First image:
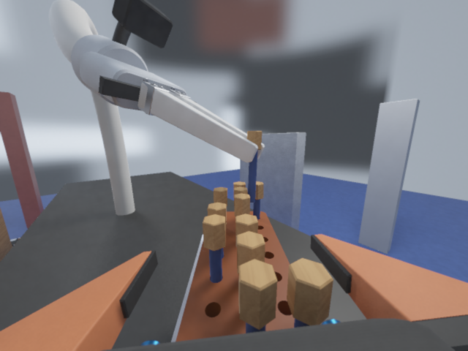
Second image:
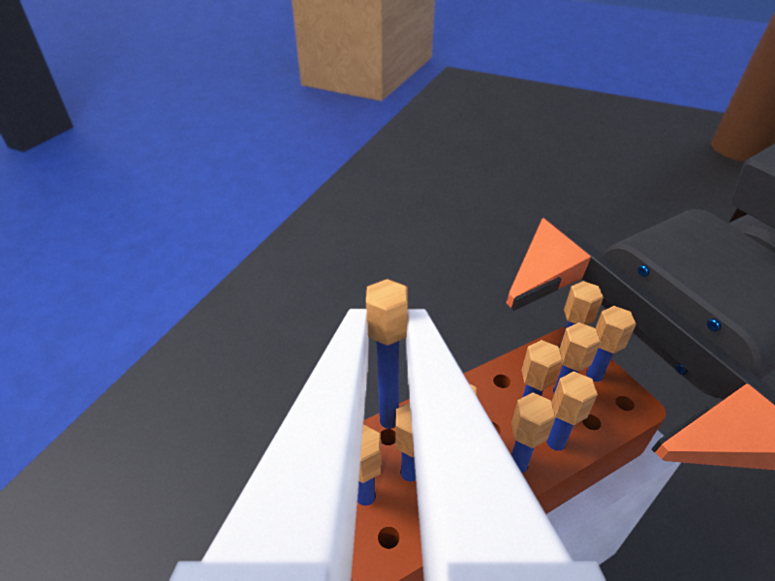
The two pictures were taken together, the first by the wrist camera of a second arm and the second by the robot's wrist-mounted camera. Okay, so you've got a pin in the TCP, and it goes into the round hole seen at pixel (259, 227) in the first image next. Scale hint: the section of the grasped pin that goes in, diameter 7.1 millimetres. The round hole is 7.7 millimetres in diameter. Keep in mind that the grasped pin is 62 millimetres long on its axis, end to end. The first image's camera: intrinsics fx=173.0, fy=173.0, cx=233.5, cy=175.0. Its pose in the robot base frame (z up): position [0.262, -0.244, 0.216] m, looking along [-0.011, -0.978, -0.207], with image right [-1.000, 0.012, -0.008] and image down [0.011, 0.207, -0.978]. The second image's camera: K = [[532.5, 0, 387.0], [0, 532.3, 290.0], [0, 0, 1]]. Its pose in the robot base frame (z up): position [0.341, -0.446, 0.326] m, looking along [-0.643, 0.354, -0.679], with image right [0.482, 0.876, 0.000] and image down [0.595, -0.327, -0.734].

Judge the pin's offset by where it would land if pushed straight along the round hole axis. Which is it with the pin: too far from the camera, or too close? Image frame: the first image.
Too far from the camera, 2.5 mm.
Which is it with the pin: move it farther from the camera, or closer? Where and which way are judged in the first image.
Move it closer to the camera, 2.5 mm.
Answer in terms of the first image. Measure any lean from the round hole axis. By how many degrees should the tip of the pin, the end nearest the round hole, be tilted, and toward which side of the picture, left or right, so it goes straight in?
2° to the right
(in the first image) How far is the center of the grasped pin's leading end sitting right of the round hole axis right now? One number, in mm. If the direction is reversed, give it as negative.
-8.0
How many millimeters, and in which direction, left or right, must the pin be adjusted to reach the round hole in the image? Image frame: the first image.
8.0 mm, right
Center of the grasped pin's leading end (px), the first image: (251, 201)
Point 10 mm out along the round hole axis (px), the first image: (259, 217)
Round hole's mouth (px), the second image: (388, 437)
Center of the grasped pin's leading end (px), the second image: (389, 421)
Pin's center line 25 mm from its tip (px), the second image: (388, 376)
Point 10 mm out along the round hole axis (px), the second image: (388, 423)
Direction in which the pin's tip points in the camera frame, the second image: [0.01, 0.75, 0.66]
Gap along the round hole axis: 24.0 mm
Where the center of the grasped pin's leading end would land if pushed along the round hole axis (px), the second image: (389, 455)
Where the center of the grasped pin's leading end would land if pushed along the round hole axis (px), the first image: (250, 225)
